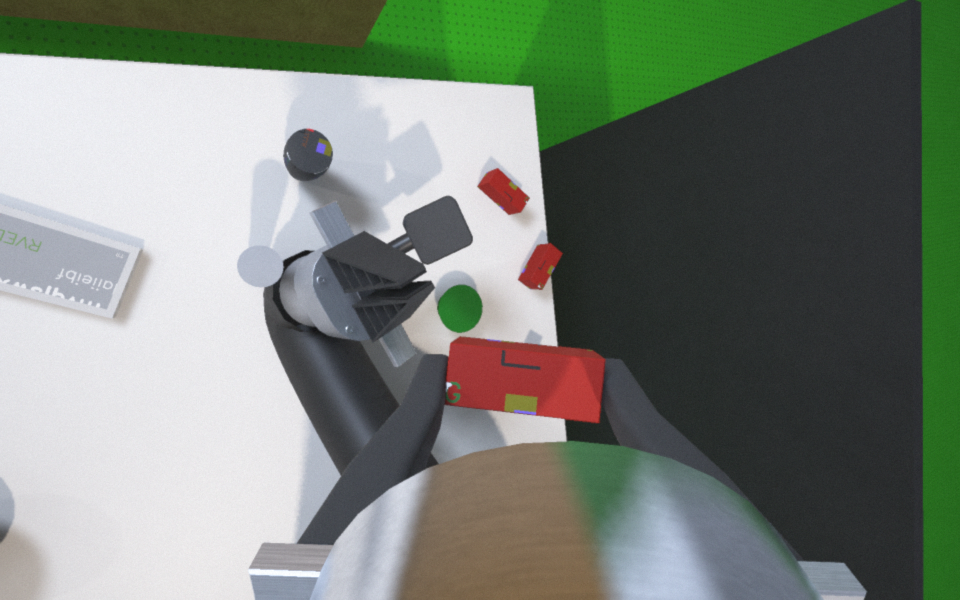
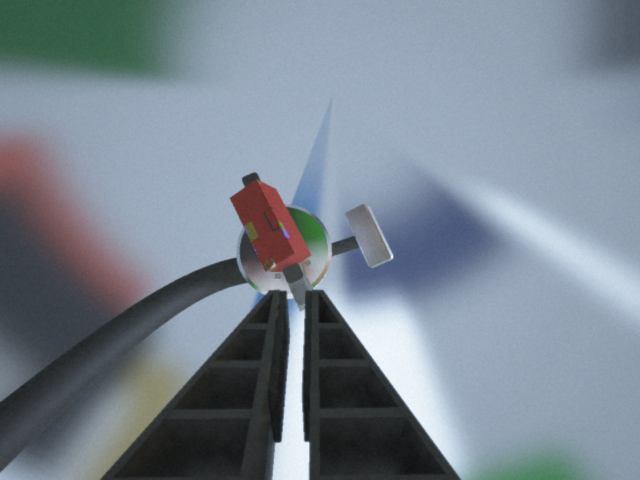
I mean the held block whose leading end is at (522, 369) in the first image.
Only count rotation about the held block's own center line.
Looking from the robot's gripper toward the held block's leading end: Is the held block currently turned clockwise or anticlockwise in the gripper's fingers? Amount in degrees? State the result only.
4° clockwise
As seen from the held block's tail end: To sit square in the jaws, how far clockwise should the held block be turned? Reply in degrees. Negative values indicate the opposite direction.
-4
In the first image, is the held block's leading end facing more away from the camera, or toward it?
Away
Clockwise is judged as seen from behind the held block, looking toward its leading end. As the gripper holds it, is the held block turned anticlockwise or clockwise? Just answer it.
Clockwise
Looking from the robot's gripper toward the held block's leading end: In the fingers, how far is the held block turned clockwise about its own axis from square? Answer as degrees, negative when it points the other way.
+4
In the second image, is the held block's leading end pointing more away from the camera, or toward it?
Toward
